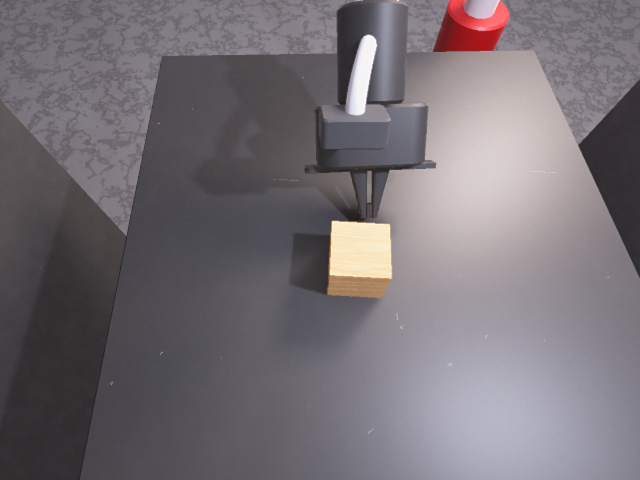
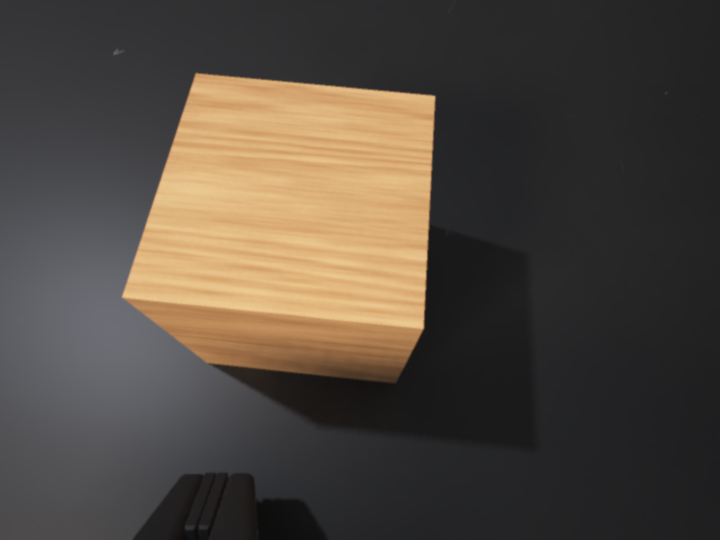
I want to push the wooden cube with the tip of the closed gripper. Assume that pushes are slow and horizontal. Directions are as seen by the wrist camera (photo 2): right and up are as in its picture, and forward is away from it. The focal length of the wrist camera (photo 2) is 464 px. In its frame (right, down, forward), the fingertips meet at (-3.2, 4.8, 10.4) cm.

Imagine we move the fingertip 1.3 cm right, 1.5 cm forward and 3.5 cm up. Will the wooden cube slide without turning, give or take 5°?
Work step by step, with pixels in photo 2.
The push goes from (218, 483) to (287, 322).
In photo 2, it goes mostly up.
The center of mass is at (307, 245). Projected to the push's height, it's at (310, 264).
The push's line passes through the center of mass.
Pushing up, through the center of mass, slides it with almost no turn.
Answer: Yes.

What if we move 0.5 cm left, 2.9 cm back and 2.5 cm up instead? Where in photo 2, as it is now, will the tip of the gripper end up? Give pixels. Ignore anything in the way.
(135, 413)
